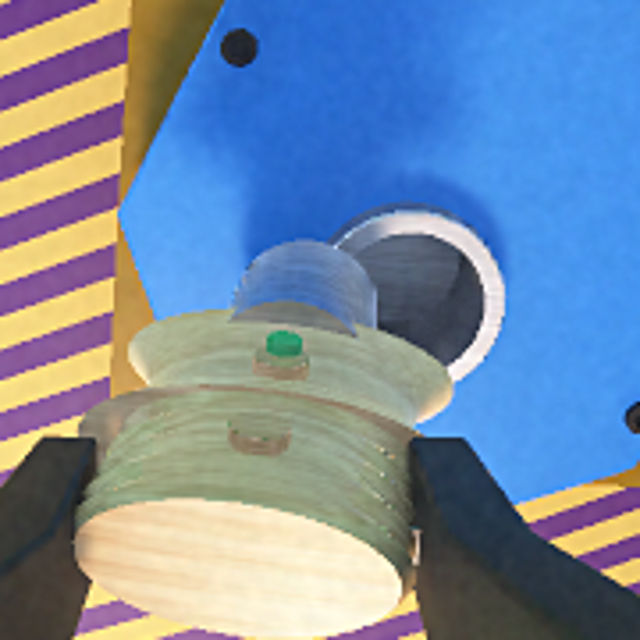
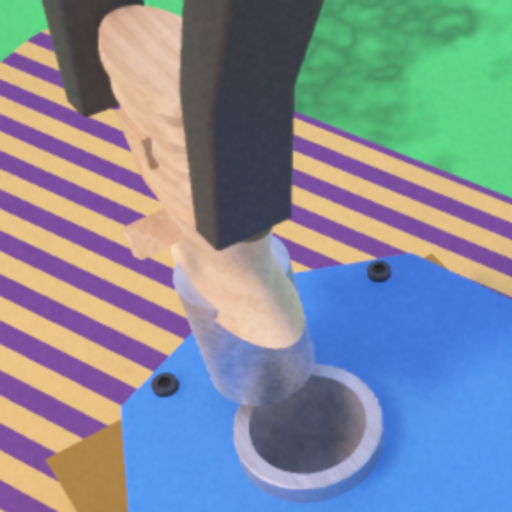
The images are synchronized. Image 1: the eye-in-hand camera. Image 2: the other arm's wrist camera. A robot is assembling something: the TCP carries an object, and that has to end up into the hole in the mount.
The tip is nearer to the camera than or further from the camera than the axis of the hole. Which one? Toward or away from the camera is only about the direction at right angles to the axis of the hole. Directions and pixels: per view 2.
Further
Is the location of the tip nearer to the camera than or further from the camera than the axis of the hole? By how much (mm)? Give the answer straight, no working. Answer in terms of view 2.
Further, 14.7 mm
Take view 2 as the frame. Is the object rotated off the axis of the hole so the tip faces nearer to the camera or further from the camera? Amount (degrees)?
Nearer, 6°
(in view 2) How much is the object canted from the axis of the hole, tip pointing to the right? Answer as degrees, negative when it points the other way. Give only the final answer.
+3
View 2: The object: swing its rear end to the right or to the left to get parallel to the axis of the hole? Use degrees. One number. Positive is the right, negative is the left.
+3
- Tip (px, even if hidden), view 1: [306, 307]
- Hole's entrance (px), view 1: [409, 307]
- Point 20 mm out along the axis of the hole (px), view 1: [425, 355]
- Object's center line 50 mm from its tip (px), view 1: [266, 455]
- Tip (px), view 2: [264, 367]
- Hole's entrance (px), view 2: [307, 423]
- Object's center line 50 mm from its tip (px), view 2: [201, 176]
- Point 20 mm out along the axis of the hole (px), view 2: [295, 366]
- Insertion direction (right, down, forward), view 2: [-0.02, 0.55, 0.84]
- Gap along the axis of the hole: 2.2 mm
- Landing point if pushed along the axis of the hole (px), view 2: [265, 373]
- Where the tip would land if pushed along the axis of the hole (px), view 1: [306, 302]
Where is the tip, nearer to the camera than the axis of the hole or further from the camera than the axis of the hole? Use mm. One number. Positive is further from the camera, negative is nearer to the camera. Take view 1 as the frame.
-4.3
